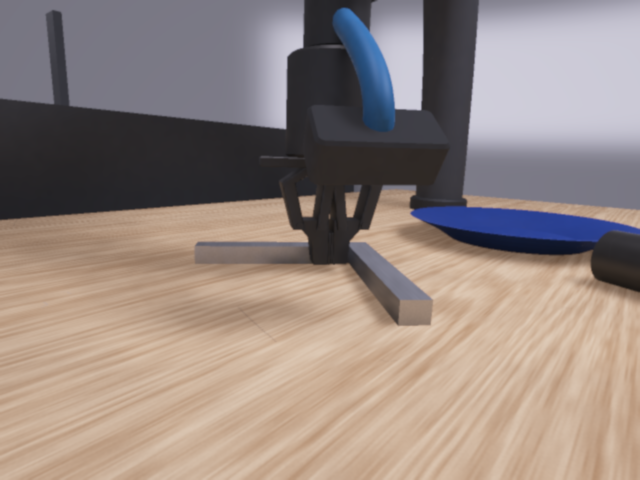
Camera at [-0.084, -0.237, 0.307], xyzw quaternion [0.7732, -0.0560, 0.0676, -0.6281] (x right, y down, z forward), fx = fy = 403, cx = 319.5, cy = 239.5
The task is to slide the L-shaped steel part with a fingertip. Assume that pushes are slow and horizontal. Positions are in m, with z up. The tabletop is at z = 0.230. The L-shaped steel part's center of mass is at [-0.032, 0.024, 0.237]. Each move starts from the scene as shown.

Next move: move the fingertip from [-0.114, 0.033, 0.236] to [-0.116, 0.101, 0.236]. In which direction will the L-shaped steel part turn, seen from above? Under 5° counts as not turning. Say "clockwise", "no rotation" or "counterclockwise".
clockwise

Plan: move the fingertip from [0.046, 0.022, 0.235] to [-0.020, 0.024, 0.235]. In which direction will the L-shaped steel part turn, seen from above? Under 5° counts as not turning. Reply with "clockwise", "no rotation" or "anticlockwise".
no rotation

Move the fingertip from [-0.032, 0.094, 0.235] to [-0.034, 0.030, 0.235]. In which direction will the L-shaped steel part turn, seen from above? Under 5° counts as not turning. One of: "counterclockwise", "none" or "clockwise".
none

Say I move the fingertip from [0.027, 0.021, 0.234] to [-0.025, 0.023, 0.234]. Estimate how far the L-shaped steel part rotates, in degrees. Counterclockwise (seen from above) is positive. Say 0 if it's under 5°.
0

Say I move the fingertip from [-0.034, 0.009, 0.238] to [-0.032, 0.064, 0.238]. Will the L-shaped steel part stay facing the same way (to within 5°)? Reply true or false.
true

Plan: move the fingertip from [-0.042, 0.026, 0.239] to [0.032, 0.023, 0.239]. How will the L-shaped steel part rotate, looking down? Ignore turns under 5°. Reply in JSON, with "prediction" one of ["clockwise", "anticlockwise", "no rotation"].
{"prediction": "no rotation"}

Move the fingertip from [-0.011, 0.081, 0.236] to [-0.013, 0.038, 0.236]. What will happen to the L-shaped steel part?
It slides, and turns clockwise by about 5° (seen from above).
